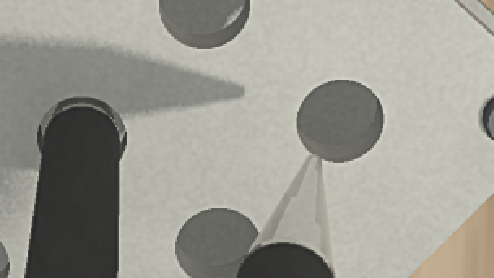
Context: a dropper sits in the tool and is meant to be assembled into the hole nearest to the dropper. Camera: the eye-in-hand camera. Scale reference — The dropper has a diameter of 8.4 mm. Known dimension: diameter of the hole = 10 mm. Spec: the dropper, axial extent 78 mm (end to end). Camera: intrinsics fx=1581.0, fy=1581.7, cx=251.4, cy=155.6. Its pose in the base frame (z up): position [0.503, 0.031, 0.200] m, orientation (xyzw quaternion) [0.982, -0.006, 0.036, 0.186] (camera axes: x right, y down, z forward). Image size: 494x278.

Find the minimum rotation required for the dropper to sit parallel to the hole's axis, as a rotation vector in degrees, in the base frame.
[0, 11, 0]
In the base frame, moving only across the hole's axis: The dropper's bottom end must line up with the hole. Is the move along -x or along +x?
+x
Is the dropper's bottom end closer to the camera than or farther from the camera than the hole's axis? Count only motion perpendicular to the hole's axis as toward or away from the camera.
Closer
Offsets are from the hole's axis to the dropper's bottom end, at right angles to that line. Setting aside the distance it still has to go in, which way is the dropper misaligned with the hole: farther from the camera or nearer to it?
Nearer
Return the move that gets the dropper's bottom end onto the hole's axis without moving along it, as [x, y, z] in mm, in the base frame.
[5.2, -3.0, 0.0]
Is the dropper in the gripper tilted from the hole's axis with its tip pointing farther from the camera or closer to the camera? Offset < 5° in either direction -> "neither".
neither
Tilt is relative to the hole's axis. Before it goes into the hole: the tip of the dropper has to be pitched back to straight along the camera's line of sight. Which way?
Toward the lens
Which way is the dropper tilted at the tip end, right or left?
Right
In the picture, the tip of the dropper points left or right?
right
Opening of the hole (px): (340, 121)
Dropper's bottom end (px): (313, 162)
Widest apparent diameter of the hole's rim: 88 px
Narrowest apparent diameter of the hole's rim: 82 px
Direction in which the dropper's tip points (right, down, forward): [0.12, -0.36, 0.92]
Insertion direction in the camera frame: [-0.07, -0.37, 0.93]
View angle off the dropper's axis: 22°
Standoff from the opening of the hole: 19.5 mm
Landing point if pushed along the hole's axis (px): (294, 97)
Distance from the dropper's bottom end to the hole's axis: 6.0 mm
